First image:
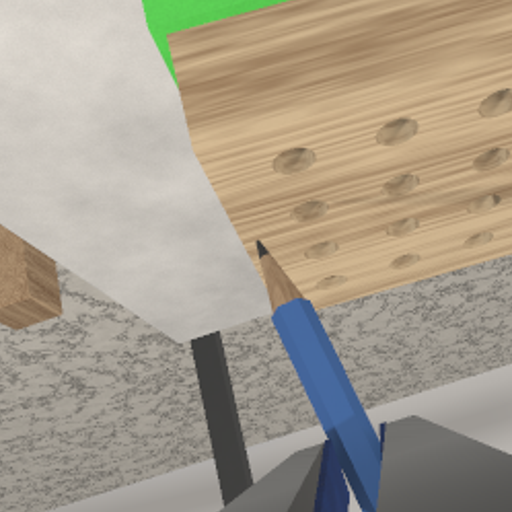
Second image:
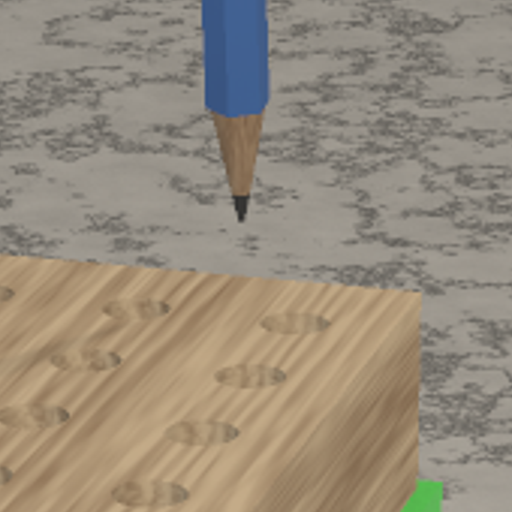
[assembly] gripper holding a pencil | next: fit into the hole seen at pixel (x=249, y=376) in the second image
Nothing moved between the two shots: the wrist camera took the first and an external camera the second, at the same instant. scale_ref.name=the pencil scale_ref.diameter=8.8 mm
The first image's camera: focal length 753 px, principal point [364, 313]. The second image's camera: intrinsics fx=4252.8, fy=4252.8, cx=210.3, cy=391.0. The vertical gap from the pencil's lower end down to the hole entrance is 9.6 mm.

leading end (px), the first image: [257, 241]
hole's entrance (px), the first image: [397, 132]
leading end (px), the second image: [241, 220]
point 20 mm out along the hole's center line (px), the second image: [250, 226]
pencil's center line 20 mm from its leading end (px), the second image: [237, 86]
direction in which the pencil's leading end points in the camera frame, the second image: [0.03, 0.87, 0.50]
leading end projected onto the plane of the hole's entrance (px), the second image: [241, 288]
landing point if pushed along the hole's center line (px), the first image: [247, 202]

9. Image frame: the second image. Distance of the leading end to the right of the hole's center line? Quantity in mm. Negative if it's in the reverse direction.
-1.1

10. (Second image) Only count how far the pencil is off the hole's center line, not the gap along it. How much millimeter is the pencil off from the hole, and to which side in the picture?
1.1 mm to the left

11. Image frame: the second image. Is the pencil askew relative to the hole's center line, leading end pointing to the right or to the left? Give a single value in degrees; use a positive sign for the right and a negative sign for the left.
1.9

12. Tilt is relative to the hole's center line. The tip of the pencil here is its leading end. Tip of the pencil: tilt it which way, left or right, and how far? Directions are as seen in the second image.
1.9° to the left

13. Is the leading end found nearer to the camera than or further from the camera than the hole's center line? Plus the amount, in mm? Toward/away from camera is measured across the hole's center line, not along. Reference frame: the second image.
35.9 mm further

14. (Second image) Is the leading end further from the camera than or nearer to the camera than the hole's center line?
further

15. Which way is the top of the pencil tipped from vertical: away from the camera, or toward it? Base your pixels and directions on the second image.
toward

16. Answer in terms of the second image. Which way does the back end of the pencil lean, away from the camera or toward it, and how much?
Toward the camera, 10.3 degrees.

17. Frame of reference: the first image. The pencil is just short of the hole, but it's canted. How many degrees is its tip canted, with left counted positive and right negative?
+10.4°

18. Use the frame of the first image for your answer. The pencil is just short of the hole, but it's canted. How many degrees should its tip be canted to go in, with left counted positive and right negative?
-10.4°
